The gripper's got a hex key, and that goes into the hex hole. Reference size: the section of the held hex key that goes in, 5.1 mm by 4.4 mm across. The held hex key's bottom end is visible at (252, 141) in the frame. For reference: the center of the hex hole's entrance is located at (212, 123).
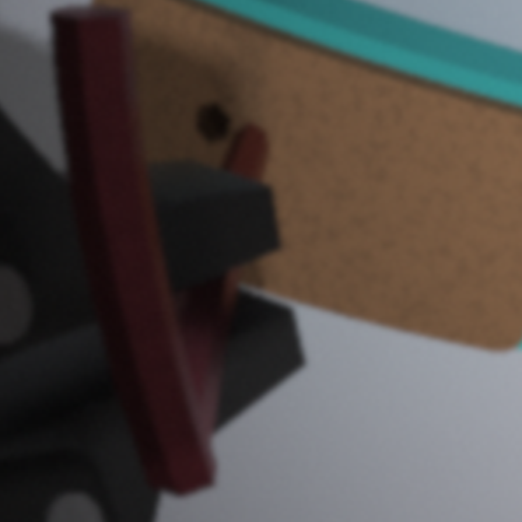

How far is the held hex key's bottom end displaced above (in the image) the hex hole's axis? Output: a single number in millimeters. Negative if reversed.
-1.5
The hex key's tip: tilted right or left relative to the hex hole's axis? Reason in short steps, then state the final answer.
Tip at (252, 141)
50 mm back along its center line: (201, 304)
If it were straight, that would be at (125, 275)
The difference has a component of 71.0 px right
At about 11.3 px/mm, that's 71.0 / 11.3 = 6.3 mm
Its tail end leans asin(6.3 / 50) = 7° that way, so its tip points left
Answer: left
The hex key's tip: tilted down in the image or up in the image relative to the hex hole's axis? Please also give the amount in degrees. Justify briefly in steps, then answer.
Tip at (252, 141)
50 mm back along its center line: (201, 304)
If it were straight, that would be at (125, 275)
The difference has a component of 25.2 px down in the image
At about 12.71 px/mm, that's 25.2 / 12.71 = 2.0 mm
Its tail end leans asin(2.0 / 50) = 2° that way, so its tip points up in the image
Answer: 2° up
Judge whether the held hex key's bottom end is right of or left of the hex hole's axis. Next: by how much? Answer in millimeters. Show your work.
Tip at (252, 141), hex hole at (212, 123)
Gap along the axis ≈ 2.1 mm
Pushed straight in, it lands at (256, 138)
Its miss has a component of 42.5 px right
Scale that way ≈ 7.09 px/mm
Offset = 42.5 / 7.09 = 6.0 mm
Answer: 6.0 mm right
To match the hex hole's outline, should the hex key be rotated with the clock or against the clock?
with
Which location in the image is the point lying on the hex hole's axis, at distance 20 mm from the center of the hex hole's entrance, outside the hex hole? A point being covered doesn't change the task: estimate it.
(167, 158)
